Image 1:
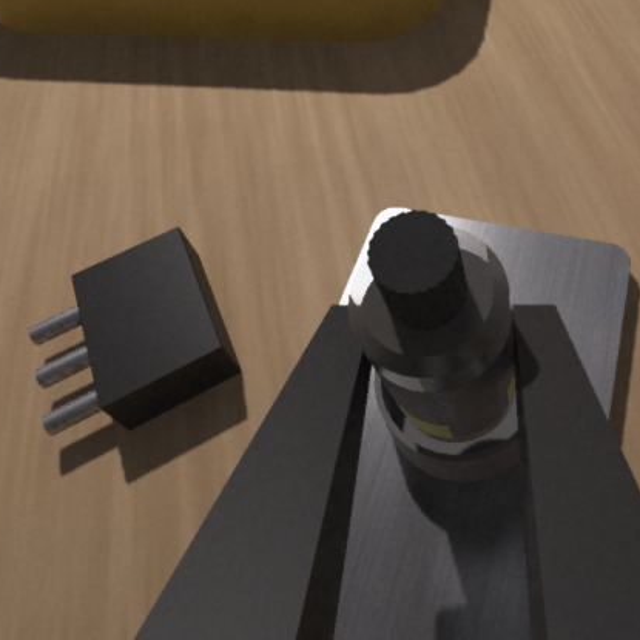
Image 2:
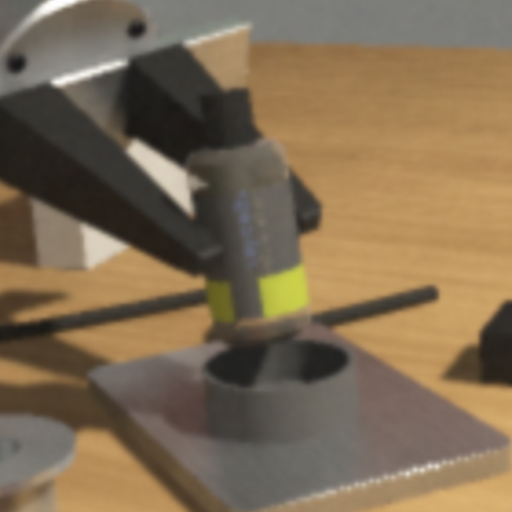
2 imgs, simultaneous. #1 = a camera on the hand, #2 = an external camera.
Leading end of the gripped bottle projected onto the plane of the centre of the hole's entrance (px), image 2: (266, 358)
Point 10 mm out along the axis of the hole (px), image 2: (274, 319)
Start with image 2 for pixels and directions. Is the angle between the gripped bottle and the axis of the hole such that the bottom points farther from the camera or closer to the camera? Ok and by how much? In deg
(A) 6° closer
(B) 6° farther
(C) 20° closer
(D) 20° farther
A
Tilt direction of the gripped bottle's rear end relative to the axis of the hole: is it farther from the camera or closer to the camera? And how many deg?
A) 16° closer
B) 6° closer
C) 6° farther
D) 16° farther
C
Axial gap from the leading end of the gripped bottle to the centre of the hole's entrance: 5 mm
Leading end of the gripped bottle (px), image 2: (264, 336)
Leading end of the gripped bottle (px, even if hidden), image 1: (457, 382)
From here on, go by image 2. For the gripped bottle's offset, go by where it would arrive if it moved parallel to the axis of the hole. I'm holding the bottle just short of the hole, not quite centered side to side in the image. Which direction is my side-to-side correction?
Rightward.
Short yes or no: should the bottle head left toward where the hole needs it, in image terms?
No
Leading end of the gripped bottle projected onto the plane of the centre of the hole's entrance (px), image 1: (460, 394)
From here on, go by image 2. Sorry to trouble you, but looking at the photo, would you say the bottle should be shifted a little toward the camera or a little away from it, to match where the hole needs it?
toward
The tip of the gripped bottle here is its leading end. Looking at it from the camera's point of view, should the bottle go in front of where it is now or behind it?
front
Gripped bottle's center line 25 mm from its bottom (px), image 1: (441, 336)
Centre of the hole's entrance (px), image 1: (460, 371)
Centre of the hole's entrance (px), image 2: (278, 363)
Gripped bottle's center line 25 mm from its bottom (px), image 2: (245, 225)
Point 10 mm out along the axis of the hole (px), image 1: (455, 348)
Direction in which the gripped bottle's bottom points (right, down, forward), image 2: [0.16, 0.98, 0.15]
